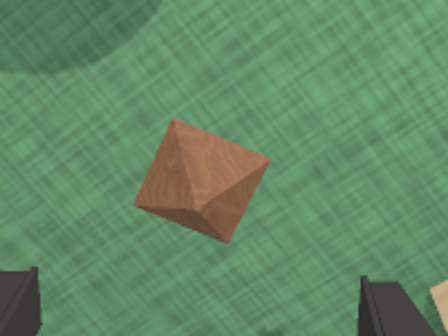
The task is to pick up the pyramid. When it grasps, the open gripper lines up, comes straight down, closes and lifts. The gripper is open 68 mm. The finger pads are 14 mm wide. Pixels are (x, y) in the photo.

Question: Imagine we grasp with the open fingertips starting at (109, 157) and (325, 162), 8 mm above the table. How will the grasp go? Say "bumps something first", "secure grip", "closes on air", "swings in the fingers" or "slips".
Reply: slips
